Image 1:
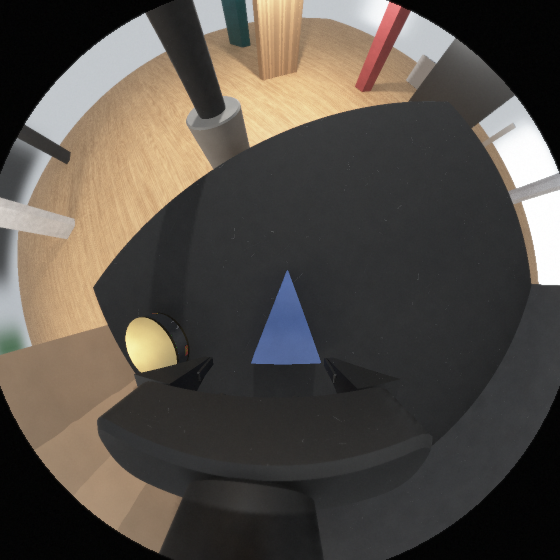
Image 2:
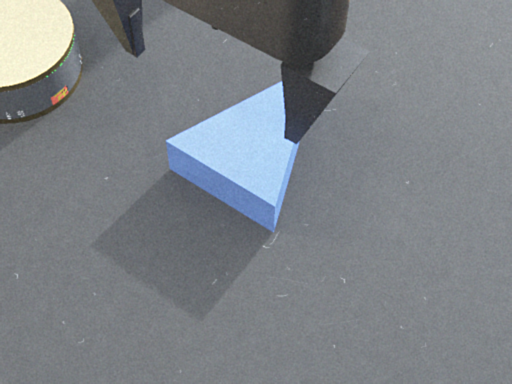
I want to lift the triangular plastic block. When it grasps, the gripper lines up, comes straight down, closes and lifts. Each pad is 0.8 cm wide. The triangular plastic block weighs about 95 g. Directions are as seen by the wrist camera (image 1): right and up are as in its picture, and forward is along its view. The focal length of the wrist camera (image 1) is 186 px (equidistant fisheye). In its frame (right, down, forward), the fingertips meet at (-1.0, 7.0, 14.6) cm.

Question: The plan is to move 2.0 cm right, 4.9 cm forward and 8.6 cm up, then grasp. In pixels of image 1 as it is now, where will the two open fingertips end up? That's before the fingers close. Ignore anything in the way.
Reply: (243, 265) and (332, 265)

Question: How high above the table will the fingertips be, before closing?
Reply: 1.6 cm

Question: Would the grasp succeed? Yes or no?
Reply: No

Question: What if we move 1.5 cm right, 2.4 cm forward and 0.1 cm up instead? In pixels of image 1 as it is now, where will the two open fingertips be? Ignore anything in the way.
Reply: (235, 351) and (333, 349)

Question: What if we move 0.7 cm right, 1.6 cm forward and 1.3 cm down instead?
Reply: (226, 366) and (326, 366)

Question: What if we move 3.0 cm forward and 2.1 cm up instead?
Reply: (221, 329) and (318, 329)
